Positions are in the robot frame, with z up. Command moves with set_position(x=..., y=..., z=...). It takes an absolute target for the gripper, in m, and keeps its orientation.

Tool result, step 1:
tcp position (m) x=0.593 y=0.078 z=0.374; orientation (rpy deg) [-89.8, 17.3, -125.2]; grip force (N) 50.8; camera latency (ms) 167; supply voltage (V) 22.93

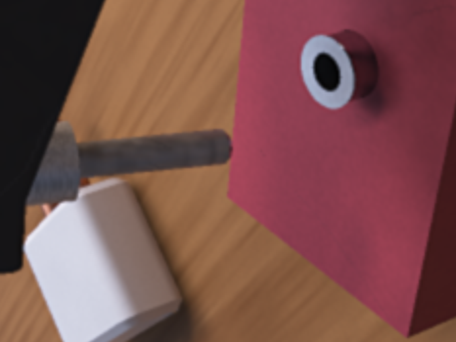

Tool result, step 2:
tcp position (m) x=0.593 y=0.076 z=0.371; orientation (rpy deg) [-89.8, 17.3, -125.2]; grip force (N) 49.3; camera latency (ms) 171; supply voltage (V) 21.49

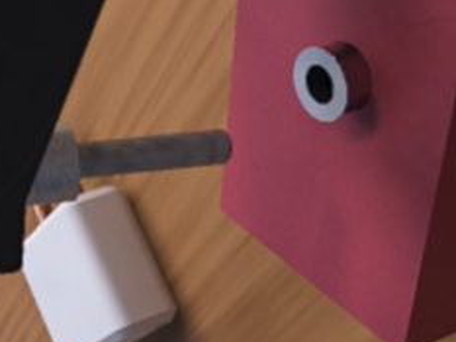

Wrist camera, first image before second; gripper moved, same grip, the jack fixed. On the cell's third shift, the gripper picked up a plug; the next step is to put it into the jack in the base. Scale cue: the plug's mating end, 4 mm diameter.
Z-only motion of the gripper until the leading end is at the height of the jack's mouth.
set_position(x=0.593, y=0.076, z=0.361)
